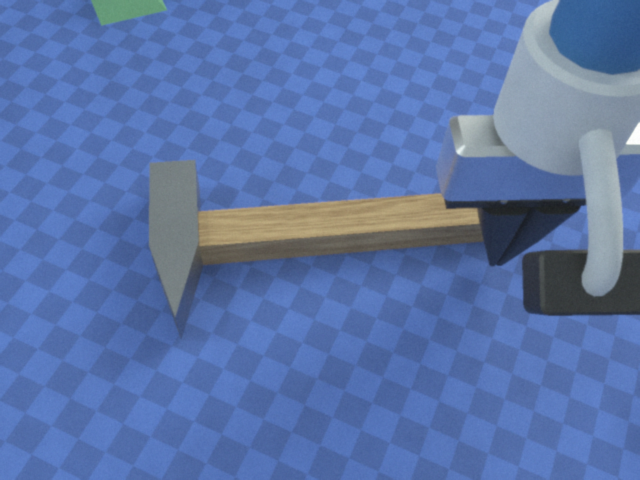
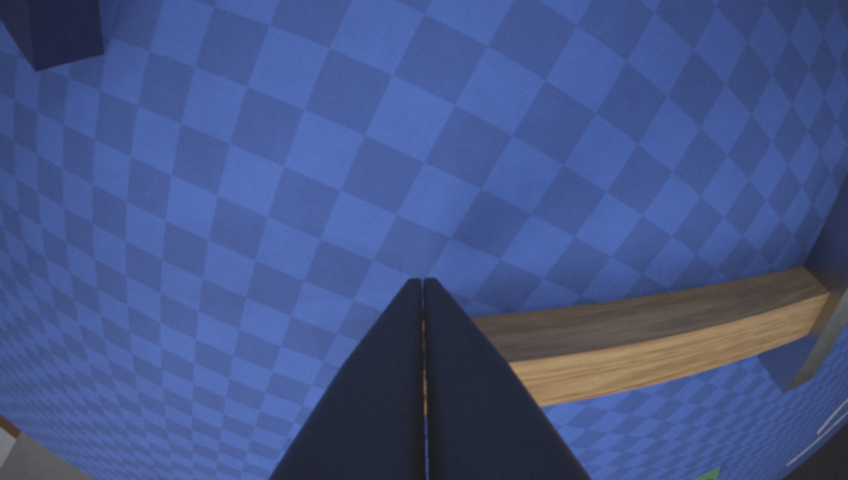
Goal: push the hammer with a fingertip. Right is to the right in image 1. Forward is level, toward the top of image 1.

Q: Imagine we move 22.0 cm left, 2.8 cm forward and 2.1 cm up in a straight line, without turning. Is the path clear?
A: No.
